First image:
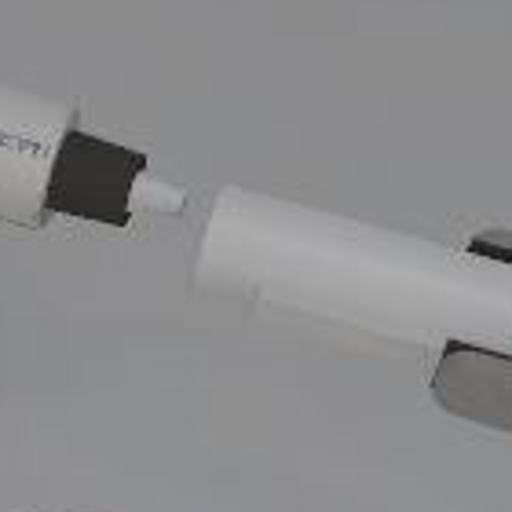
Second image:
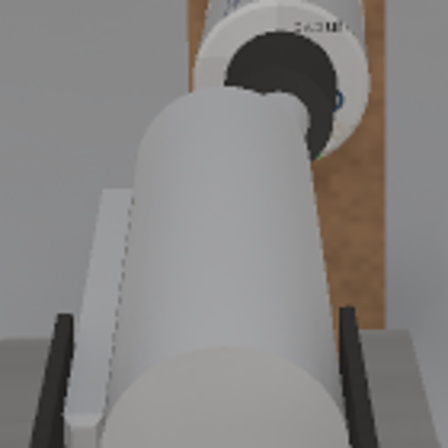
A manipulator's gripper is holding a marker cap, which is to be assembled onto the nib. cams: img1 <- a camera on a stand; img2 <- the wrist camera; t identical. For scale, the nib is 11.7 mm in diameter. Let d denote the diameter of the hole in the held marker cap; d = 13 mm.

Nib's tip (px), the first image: (183, 205)
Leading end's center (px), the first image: (205, 237)
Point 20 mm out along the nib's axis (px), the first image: (326, 248)
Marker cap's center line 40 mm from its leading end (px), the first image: (501, 322)
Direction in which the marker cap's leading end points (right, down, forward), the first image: [-0.93, -0.29, 0.21]
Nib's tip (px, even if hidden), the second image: (276, 147)
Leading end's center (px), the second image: (223, 166)
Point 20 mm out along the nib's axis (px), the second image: (270, 239)
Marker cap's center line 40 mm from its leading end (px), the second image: (225, 430)
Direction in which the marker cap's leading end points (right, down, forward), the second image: [-0.02, -0.26, 0.97]
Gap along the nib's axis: 4.6 mm
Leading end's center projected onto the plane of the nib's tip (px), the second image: (226, 147)
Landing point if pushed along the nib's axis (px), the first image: (173, 228)

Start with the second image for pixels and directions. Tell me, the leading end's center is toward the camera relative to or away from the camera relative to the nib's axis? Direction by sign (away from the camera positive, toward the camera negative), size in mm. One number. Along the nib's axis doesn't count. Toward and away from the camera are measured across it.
0.5

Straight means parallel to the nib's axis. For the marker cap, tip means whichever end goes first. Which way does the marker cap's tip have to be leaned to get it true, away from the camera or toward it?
Away

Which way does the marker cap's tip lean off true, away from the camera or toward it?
Toward

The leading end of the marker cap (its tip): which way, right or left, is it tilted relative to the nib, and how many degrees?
Left, 4°

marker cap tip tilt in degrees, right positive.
-4
